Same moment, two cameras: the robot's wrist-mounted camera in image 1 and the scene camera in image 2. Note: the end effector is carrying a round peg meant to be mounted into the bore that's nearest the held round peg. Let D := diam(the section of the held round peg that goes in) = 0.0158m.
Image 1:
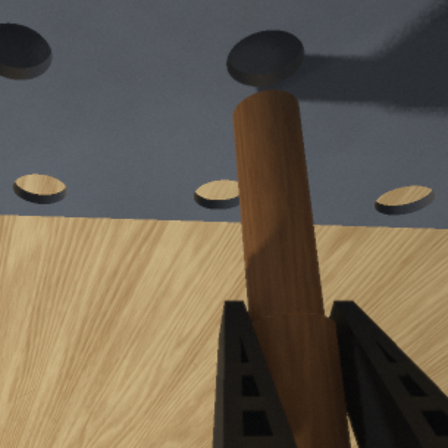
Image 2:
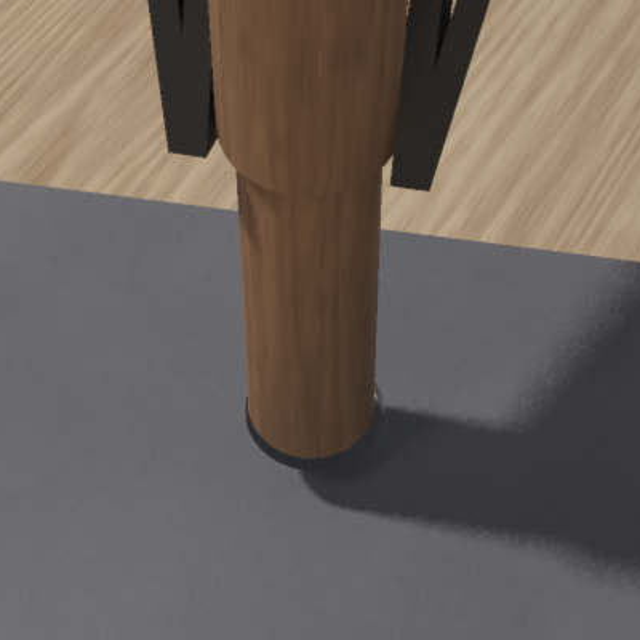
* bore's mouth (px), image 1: (264, 59)
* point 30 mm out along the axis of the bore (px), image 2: (303, 281)
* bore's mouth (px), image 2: (314, 409)
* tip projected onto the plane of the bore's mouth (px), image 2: (314, 446)
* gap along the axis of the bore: 11 mm
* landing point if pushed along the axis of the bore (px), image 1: (263, 76)
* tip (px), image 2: (310, 403)
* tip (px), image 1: (265, 112)
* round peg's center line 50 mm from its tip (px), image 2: (308, 161)
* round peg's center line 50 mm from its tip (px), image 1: (284, 301)
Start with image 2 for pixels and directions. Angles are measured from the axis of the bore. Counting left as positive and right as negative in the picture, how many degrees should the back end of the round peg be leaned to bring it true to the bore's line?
2°
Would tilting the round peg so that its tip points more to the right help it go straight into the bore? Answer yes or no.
yes
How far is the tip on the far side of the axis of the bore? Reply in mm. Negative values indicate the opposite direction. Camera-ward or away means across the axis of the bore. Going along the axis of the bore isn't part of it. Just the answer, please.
-6
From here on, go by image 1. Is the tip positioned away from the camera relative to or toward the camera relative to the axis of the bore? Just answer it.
away
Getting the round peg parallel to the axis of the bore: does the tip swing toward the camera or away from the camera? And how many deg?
0 deg
